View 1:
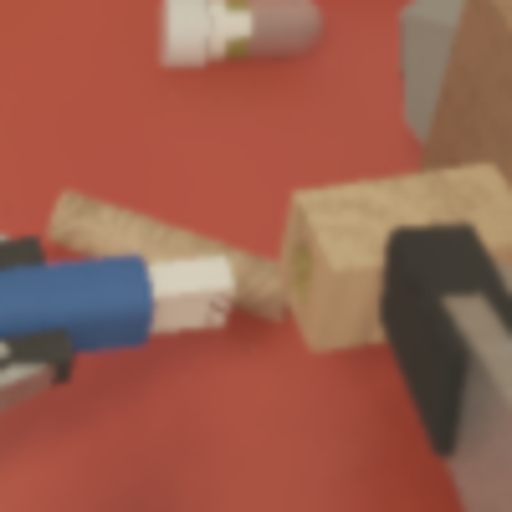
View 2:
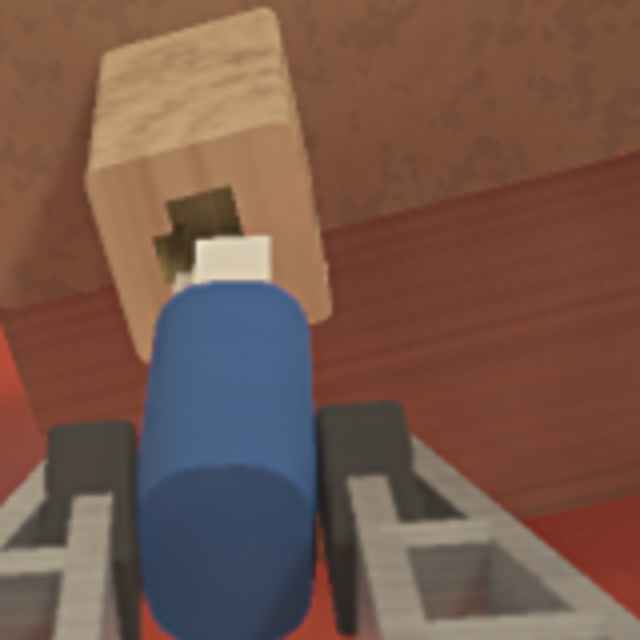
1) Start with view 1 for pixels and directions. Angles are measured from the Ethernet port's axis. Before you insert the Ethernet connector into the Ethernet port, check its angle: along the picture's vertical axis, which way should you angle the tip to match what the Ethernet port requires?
Up
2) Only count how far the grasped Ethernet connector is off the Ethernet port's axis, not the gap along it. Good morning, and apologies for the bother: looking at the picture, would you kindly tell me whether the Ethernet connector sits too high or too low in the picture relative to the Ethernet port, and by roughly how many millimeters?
Too low, by 0.8 mm
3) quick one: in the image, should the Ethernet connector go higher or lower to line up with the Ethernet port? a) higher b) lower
a
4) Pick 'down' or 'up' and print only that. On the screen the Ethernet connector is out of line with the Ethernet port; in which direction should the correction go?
up
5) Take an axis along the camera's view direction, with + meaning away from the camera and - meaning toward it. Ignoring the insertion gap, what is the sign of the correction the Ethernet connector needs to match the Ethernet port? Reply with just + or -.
+
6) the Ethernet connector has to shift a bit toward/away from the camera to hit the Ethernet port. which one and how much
away, 2.8 mm
